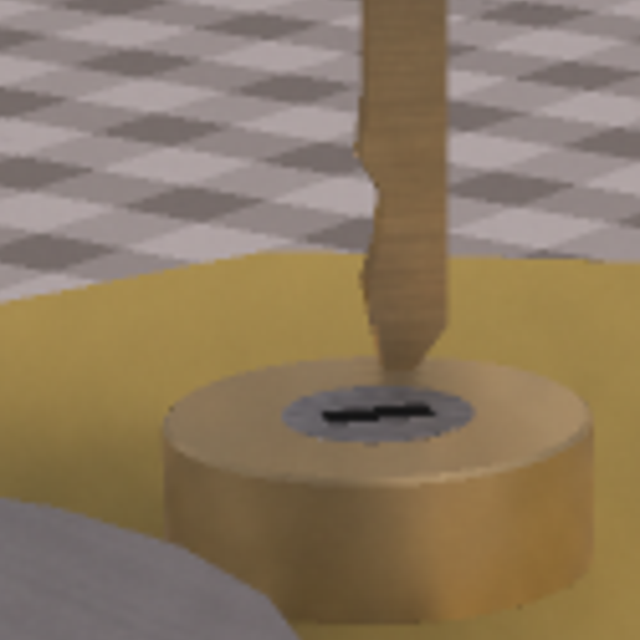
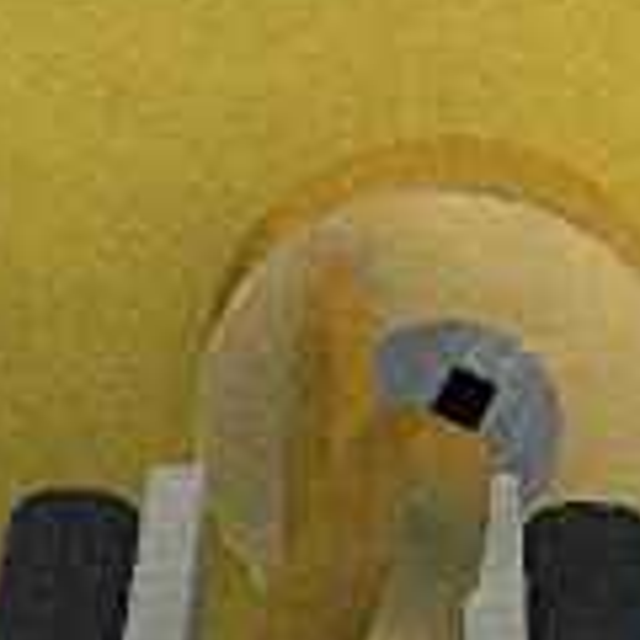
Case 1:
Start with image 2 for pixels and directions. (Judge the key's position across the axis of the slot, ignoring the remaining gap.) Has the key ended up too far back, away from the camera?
No
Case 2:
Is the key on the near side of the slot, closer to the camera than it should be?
Yes
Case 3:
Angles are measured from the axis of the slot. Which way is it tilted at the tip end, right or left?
left
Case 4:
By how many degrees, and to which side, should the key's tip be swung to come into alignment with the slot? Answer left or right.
1.8 degrees, right
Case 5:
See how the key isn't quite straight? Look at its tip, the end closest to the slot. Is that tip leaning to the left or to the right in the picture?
Left
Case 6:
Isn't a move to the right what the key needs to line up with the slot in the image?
Yes
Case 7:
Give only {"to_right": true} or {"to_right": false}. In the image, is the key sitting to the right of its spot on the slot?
{"to_right": false}
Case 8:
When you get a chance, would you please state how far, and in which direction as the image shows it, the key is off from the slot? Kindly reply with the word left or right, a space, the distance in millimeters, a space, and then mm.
left 7 mm
